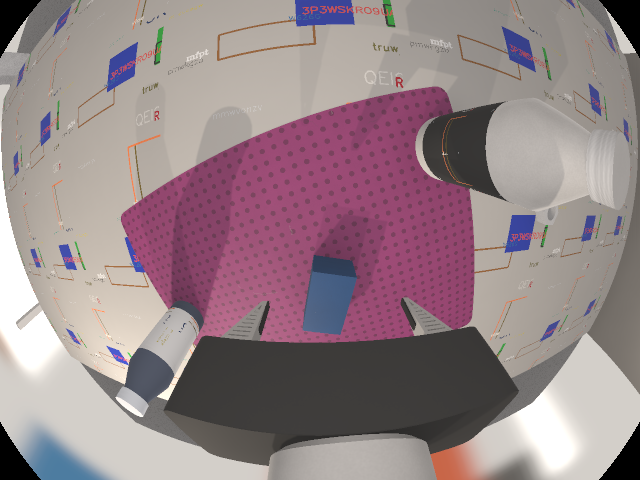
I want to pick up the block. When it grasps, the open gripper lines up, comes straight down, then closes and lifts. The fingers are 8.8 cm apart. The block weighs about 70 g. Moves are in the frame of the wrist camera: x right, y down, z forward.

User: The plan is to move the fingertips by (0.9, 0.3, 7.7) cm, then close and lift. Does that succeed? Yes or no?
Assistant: Yes

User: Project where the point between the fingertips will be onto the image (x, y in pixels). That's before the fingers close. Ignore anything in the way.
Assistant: (339, 285)

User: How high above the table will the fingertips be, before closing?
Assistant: 0.2 cm

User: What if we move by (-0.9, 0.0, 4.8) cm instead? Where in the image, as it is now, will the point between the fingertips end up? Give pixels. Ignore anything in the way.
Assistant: (321, 289)

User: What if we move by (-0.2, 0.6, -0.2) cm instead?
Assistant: (333, 314)

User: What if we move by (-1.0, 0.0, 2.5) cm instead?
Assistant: (320, 295)

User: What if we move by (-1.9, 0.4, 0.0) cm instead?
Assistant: (307, 310)

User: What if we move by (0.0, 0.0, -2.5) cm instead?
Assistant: (339, 316)

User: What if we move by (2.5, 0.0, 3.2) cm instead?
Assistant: (365, 292)

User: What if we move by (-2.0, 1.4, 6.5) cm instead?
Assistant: (310, 300)
